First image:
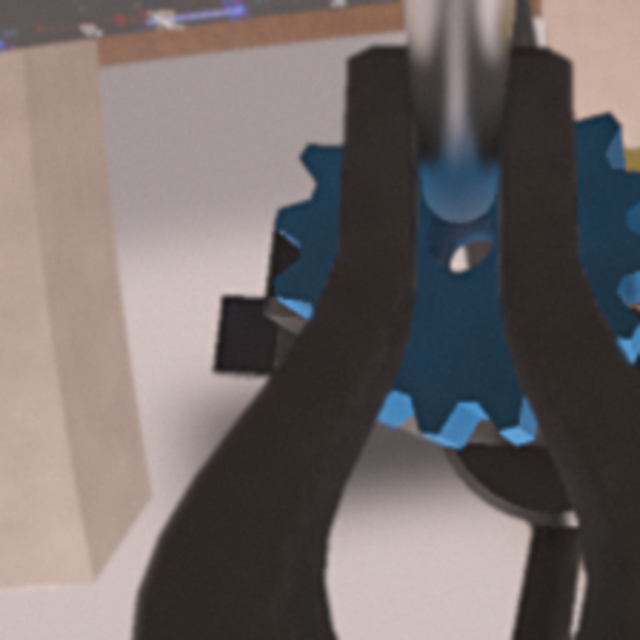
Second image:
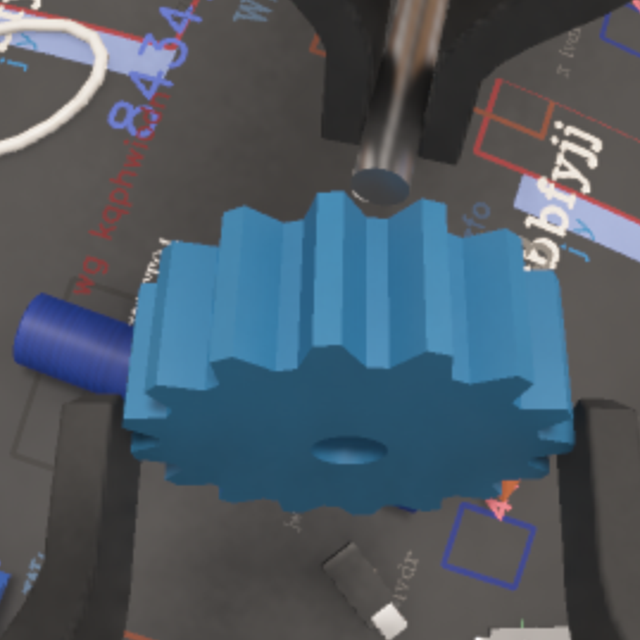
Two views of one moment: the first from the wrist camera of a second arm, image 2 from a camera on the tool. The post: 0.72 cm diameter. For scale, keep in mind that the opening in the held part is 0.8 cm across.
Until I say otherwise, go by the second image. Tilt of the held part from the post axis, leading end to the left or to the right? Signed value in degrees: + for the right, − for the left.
-10
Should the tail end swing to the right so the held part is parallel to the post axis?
no
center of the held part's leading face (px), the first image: [459, 236]
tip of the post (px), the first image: [459, 187]
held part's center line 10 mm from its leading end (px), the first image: [474, 258]
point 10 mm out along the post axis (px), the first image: [459, 217]
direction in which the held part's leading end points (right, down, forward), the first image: [-0.16, -0.32, -0.93]
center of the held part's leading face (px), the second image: [350, 321]
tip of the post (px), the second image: [380, 187]
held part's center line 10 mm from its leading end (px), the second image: [349, 404]
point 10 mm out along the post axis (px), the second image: [365, 254]
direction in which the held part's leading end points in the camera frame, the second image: [0.01, -0.95, 0.30]
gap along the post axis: 19 mm
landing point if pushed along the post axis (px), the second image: [379, 189]
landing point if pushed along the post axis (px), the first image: [459, 184]
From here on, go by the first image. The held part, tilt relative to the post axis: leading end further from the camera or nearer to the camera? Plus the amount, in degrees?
1 degree further
